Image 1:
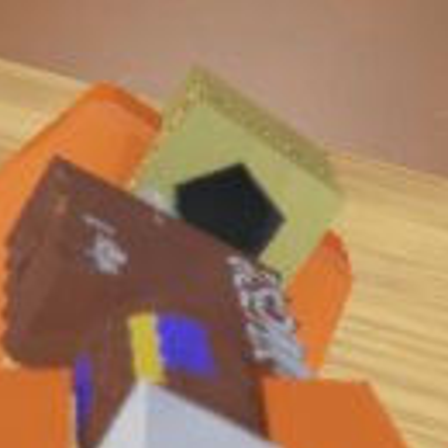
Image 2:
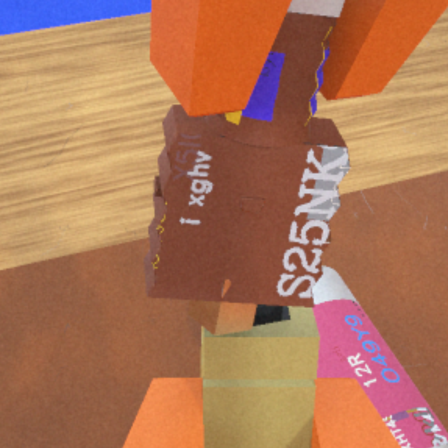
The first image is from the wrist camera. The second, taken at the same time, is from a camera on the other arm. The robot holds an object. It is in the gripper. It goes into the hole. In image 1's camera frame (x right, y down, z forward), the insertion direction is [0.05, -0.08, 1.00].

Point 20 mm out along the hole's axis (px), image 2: [263, 159]
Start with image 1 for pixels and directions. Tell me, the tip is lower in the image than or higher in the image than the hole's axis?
Lower
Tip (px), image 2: [220, 316]
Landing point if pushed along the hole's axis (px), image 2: [220, 326]
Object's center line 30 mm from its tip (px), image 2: [266, 85]
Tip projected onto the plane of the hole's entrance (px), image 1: [140, 232]
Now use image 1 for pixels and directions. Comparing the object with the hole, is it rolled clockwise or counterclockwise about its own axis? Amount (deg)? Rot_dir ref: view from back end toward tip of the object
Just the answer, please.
Counterclockwise, 5 degrees
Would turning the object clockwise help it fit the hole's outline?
Yes.
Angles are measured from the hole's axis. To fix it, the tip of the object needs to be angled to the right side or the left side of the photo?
It needs to be angled to the right side.
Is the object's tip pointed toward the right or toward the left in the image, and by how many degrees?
Toward the left, 4°
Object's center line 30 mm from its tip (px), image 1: [165, 407]
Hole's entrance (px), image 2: [257, 307]
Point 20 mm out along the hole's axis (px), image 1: [232, 282]
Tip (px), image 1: [140, 236]
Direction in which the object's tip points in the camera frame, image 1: [-0.02, -0.22, 0.98]
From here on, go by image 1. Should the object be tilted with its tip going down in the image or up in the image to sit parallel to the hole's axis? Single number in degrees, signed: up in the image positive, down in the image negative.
-8
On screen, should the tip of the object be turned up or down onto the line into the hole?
down
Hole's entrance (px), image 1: [224, 220]
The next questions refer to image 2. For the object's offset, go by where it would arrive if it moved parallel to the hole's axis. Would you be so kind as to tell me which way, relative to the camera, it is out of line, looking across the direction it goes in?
Toward the camera
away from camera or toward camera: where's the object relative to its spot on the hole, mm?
toward camera, 5 mm
